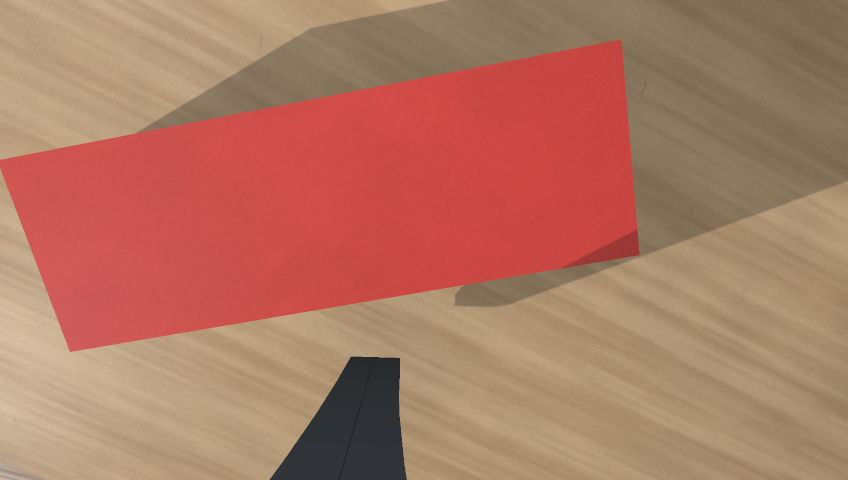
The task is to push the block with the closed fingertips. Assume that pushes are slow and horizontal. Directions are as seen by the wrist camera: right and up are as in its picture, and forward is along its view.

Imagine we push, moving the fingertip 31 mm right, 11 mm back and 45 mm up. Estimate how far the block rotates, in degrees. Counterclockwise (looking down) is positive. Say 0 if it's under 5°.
16
